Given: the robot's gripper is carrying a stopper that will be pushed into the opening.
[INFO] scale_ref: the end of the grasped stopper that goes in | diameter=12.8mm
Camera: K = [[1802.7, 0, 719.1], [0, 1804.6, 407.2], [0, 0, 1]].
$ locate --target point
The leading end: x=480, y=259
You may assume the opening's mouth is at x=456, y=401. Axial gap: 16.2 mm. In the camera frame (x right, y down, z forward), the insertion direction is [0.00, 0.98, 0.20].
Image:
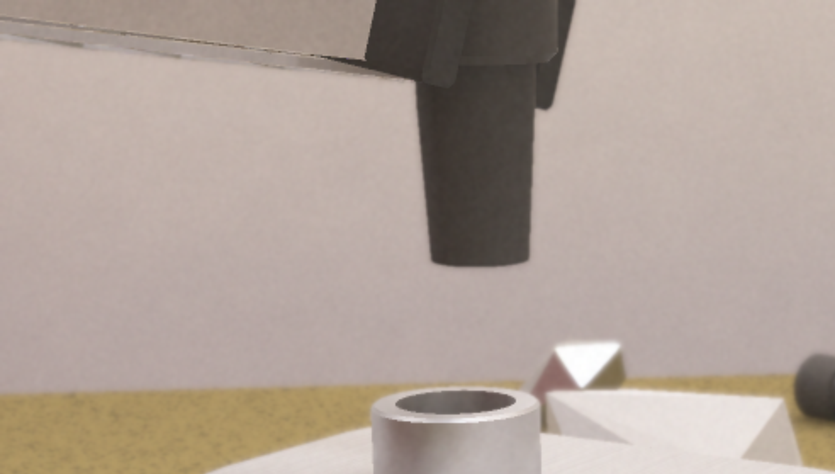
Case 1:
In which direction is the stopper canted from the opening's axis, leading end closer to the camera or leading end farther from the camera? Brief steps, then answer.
If it were straight, the stopper would be seen about 83° from end-on
It's seen about 81° from end-on
Its top leans 83 - 81 = 2° closer to the camera, so its leading end points farther from the camera
Answer: farther

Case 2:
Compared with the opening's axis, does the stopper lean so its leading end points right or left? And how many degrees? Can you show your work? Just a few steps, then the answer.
Leading end at x=480, y=259
20 mm back along its center line: x=475, y=75
If it were straight, that would be at x=475, y=74
The difference has a component of 0.3 px left
At about 9.38 px/mm, that's 0.3 / 9.38 = 0.0 mm
Its top leans asin(0.0 / 20) = 0° that way
Answer: 0°

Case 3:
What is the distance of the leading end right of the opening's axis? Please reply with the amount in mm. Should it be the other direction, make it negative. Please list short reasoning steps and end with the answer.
Leading end at x=480, y=259, opening at x=456, y=401
Gap along the axis ≈ 16.2 mm
Pushed straight in, it lands at x=484, y=403
Its miss has a component of 28.3 px right
Scale that way ≈ 9.0 px/mm
Offset = 28.3 / 9.0 = 3.1 mm
Answer: +3.1

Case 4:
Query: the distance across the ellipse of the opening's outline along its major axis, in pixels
121 px

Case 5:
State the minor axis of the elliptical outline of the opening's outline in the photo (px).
24 px

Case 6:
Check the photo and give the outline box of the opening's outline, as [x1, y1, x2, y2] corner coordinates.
[395, 390, 516, 414]
